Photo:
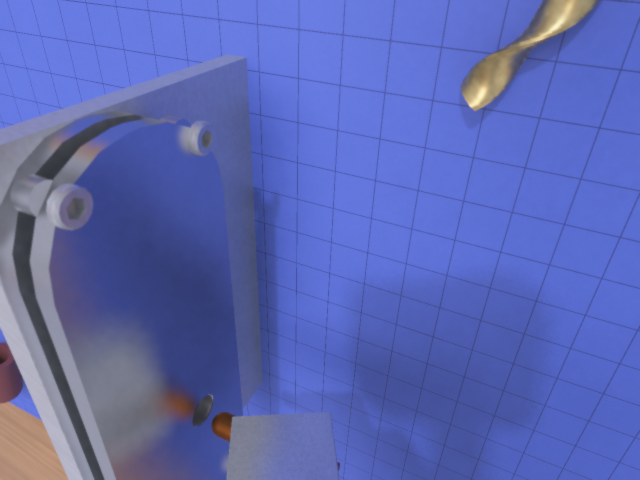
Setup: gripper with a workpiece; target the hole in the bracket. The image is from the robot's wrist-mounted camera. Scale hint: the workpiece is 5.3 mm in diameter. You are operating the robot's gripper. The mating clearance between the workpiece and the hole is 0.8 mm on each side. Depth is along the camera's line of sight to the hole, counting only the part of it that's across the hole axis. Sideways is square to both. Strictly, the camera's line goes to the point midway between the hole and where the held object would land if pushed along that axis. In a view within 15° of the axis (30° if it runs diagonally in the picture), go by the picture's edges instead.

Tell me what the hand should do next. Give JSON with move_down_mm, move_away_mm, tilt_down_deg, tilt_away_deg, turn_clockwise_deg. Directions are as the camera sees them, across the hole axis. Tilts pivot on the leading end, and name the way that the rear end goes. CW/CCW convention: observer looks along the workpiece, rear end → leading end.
{"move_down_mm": -0.8, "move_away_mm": -1.7, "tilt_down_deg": 0, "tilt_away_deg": 0, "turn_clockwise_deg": 0}
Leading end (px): (213, 420)
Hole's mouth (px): (203, 410)
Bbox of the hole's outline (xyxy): [193, 395, 212, 426]
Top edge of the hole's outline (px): (210, 395)
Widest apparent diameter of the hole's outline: 35 px
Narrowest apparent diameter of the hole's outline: 14 px
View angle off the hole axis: 64 degrees
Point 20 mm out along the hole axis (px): (283, 448)
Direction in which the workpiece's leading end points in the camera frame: [-0.90, -0.26, 0.34]
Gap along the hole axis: 2.5 mm
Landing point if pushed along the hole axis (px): (204, 415)
